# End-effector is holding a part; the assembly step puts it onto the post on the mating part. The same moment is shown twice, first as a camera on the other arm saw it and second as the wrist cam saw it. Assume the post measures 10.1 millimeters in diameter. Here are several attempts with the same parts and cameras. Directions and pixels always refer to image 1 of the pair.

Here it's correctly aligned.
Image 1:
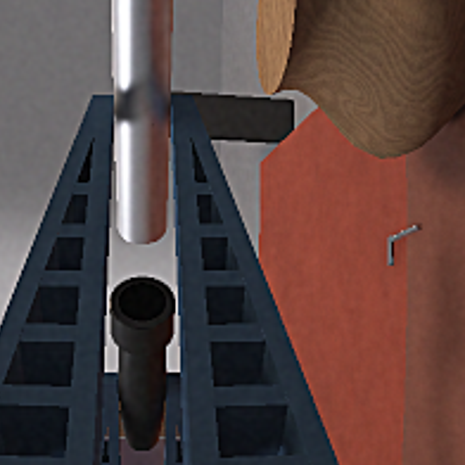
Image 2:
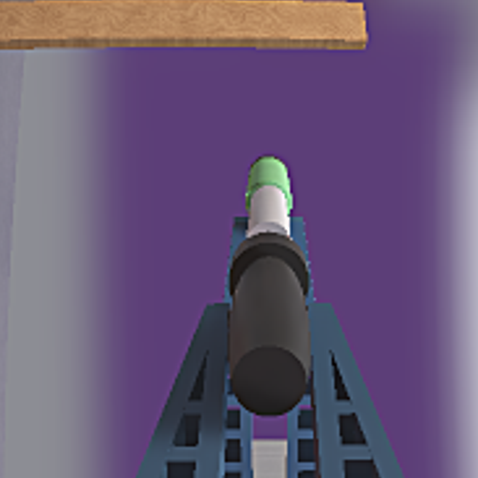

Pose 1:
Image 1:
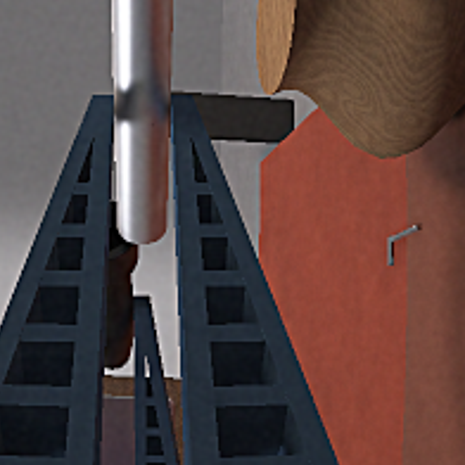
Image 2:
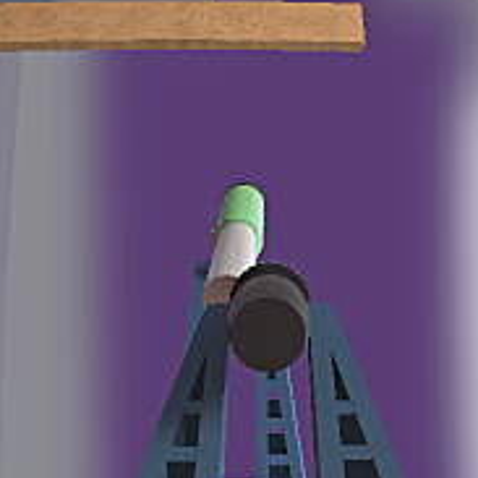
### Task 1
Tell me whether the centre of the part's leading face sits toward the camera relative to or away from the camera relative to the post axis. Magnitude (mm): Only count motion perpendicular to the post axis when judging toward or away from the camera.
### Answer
Away, 0.7 mm
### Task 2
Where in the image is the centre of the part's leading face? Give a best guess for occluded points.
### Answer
(101, 229)
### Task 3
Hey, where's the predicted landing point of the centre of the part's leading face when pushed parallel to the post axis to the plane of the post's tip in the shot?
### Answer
(101, 224)
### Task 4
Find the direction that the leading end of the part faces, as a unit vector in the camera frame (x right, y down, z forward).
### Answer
[0.00, -0.66, -0.76]

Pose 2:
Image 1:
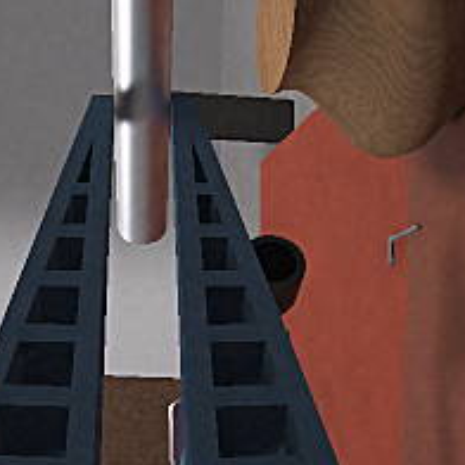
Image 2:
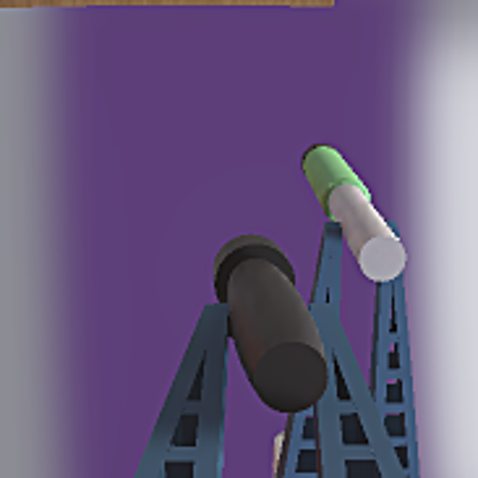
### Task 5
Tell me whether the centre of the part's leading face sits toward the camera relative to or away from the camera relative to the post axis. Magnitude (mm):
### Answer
Away, 4.8 mm
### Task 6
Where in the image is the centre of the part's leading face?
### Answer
(272, 261)
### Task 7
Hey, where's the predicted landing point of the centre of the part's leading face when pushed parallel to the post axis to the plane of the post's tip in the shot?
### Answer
(280, 219)
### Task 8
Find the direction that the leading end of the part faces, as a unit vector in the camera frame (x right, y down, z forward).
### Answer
[0.05, -0.74, -0.67]

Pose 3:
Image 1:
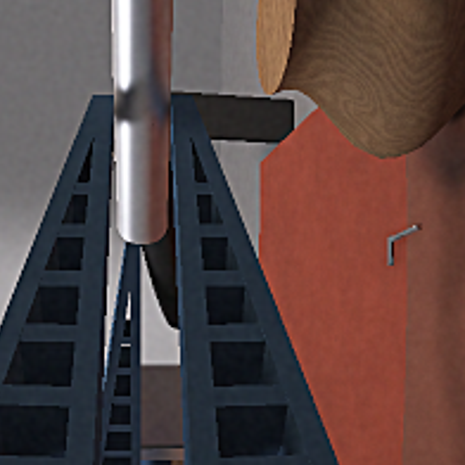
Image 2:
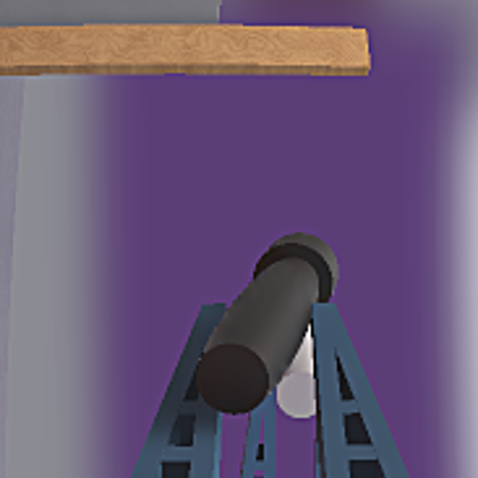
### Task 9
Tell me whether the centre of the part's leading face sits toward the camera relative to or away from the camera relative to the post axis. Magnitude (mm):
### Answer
Away, 26.3 mm
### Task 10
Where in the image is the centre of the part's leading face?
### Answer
(143, 143)
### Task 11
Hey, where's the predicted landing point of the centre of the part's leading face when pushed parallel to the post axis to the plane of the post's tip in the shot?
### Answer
(143, 137)
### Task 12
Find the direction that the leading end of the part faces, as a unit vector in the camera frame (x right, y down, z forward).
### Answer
[-0.16, -0.78, -0.61]
